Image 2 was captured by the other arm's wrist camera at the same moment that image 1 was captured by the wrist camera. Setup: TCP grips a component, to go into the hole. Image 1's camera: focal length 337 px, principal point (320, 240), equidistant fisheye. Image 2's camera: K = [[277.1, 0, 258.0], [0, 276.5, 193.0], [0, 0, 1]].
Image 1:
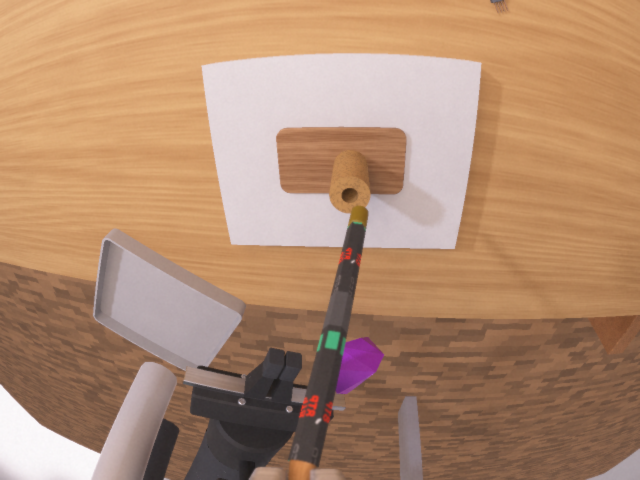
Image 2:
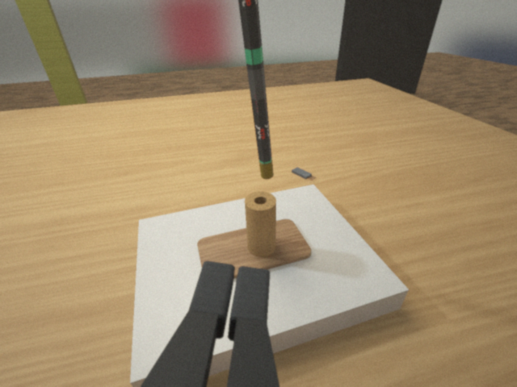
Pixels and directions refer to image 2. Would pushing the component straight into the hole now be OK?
No. Swing the component's rear end 5 degrees right and 9 degrees away from the camera, pivoting on its leading end. Shift the component 4.8 mm left and 1.8 mm toward the camera. Then guide it straight in.
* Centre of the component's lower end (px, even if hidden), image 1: (360, 211)
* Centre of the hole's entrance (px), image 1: (349, 195)
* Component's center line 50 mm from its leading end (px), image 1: (343, 290)
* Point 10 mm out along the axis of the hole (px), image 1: (349, 204)
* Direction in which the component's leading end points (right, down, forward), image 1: [0.21, -0.64, 0.74]
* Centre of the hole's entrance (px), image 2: (260, 200)
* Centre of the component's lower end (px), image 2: (267, 176)
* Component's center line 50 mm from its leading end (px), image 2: (259, 103)
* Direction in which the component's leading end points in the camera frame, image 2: [0.10, 0.72, 0.69]
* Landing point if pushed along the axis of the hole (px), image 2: (267, 198)
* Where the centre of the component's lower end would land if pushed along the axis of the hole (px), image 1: (359, 195)
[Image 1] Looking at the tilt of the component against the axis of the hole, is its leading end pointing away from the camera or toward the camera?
Toward
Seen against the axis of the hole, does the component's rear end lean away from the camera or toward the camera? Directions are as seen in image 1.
Away
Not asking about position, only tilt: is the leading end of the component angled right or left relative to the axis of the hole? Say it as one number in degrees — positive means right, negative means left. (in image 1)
7
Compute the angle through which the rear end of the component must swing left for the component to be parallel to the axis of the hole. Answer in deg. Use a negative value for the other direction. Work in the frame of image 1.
-7
